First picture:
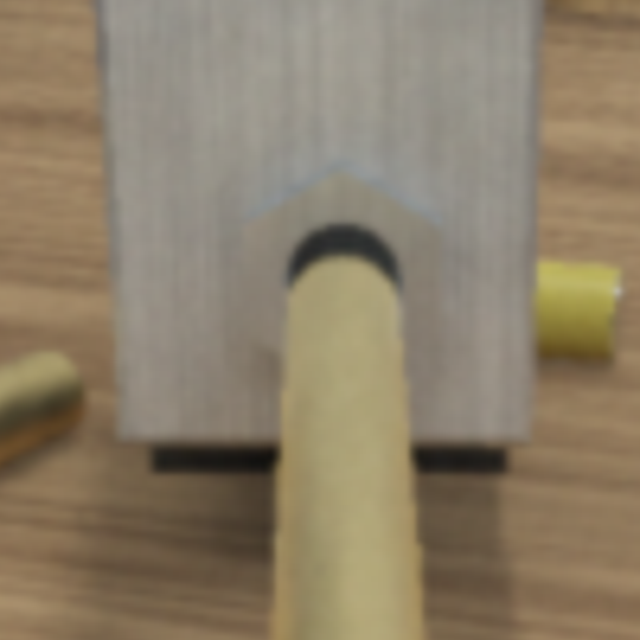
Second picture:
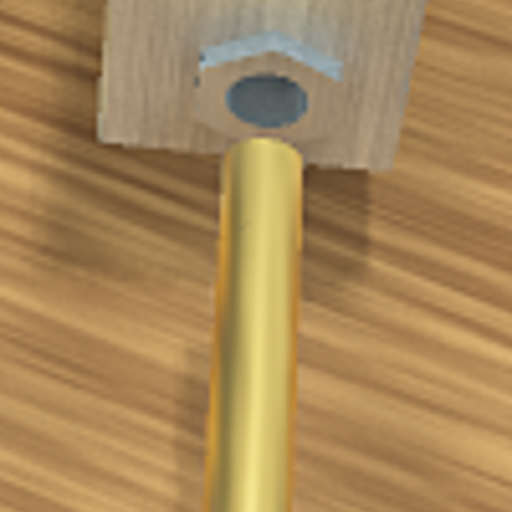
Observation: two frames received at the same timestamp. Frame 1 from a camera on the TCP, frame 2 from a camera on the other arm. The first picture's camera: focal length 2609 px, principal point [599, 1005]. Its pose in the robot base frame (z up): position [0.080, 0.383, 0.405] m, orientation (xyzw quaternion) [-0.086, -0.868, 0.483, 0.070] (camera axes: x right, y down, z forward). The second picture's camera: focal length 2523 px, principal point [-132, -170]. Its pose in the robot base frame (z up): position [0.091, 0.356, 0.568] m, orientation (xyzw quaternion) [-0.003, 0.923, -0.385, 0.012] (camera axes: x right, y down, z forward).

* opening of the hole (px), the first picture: [343, 281]
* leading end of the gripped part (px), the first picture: [343, 313]
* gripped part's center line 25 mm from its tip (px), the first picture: [345, 421]
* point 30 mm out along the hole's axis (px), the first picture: [345, 403]
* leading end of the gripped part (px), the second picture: [263, 163]
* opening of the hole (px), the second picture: [267, 101]
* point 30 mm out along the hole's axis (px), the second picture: [256, 322]
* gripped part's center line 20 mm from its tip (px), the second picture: [256, 314]
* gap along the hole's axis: 9.0 mm
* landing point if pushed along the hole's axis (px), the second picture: [266, 100]
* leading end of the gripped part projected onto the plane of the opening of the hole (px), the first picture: [342, 280]
